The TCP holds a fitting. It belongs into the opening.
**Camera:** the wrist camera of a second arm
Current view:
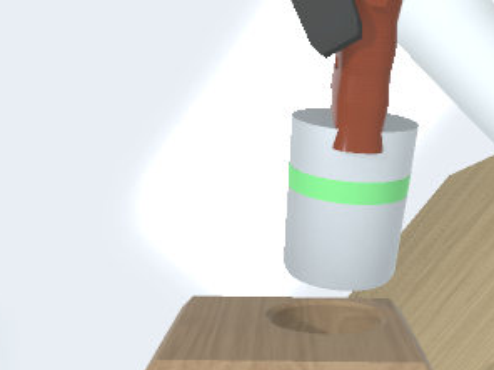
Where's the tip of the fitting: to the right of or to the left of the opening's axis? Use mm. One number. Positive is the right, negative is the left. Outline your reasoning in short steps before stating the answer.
Tip at (338, 269), opening at (326, 315)
Gap along the axis ≈ 10.7 mm
Pushed straight in, it lands at (336, 320)
Its miss has a component of 10.3 px to the right
Scale that way ≈ 4.78 px/mm
Offset = 10.3 / 4.78 = 2.2 mm
Final answer: +2.2

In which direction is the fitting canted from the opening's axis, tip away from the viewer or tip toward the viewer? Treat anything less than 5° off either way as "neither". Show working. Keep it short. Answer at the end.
If it were straight, the fitting would be seen about 78° from end-on
It's seen about 68° from end-on
Its rear end leans 78 - 68 = 10° toward the viewer, so its tip points away from the viewer
Final answer: Away
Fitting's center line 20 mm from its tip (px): (349, 165)
